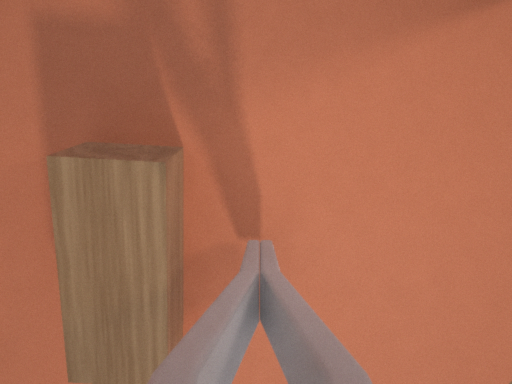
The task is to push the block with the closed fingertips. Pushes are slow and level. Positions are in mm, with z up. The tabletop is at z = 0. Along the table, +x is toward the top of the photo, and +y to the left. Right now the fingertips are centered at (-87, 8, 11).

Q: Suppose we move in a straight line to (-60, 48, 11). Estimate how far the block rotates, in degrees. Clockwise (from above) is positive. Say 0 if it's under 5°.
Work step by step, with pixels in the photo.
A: The push goes from (259, 264) to (151, 198).
In the photo, it goes mostly left.
The center of mass is at (126, 262). Projected to the push's height, it's at (130, 258).
The push's line passes above the center of mass.
Pushing left, above the center of mass, turns it counterclockwise.
Answer: -21

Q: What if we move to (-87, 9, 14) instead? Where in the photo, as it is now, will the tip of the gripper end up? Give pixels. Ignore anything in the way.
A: (256, 268)

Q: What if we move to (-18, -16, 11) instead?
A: (330, 82)

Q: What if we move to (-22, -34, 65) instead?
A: (457, 102)

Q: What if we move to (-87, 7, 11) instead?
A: (261, 264)
